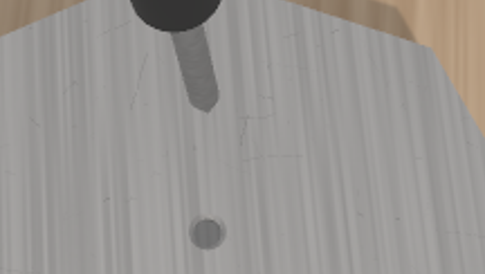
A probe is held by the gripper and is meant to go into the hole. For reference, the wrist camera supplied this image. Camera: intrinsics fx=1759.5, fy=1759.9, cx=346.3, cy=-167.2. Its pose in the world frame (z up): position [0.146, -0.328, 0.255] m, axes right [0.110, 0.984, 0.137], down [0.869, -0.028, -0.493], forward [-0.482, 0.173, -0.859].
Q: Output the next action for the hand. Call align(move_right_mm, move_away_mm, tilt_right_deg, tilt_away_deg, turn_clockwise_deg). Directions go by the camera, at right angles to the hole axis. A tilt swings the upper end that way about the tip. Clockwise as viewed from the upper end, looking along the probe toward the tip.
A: align(3.0, 0.0, 8, 3, 0)

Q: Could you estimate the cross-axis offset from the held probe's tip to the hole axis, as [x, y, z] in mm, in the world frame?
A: [0.8, 2.9, 0.0]

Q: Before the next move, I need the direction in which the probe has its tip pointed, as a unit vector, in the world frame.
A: [-0.01, 0.16, -0.99]

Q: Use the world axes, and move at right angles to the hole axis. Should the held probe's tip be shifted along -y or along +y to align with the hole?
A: +y

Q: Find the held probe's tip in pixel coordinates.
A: (207, 110)

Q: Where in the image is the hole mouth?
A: (207, 231)

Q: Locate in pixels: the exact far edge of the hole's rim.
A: (210, 217)

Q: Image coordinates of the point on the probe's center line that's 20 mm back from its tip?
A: (190, 44)

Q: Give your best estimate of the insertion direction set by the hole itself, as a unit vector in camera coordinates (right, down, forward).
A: [-0.14, 0.49, 0.86]

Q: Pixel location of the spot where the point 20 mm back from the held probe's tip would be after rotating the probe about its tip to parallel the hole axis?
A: (221, 40)

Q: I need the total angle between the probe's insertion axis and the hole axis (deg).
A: 9

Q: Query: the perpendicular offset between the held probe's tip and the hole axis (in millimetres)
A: 3
